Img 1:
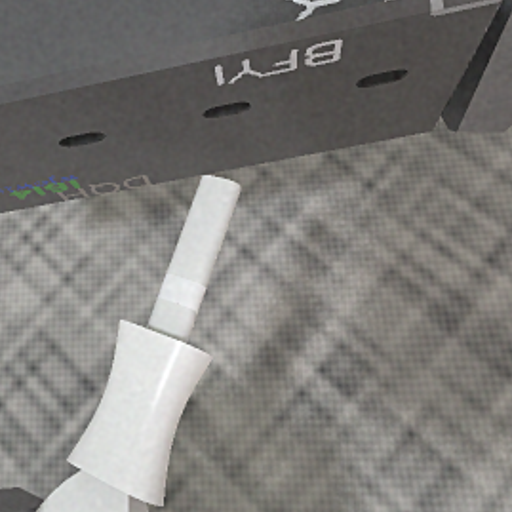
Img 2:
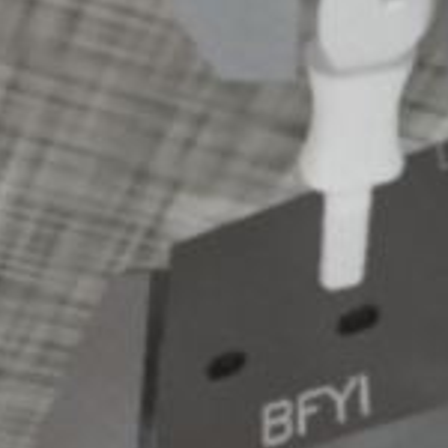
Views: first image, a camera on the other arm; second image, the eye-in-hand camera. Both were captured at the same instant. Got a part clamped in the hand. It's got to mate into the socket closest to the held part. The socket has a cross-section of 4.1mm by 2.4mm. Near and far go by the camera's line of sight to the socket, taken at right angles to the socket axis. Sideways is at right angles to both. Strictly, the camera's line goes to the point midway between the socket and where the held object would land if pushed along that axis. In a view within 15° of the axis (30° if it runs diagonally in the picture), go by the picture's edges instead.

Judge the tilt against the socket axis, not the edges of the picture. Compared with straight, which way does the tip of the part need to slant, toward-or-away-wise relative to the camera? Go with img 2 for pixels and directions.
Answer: Toward the camera
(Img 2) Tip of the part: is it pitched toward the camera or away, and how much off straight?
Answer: Away, 15.8°
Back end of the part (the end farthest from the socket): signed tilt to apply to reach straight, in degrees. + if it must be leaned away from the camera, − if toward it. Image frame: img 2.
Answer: 15.8°
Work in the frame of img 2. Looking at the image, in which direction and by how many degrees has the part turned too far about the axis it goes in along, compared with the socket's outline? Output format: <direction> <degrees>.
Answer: counterclockwise 15.4
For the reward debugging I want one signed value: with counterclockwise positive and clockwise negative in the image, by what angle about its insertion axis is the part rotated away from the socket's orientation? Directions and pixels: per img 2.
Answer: 15.4°
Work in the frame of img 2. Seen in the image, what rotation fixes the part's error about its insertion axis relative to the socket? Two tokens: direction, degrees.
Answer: clockwise 15.4
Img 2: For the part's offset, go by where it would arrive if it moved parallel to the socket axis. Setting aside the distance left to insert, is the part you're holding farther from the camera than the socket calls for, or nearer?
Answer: Nearer
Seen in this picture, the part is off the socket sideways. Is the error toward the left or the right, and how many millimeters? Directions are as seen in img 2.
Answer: Toward the right, 1.1 mm
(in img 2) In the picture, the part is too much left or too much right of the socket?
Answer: Too much right
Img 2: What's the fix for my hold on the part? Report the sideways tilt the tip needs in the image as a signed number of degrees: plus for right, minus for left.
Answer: 25.5°
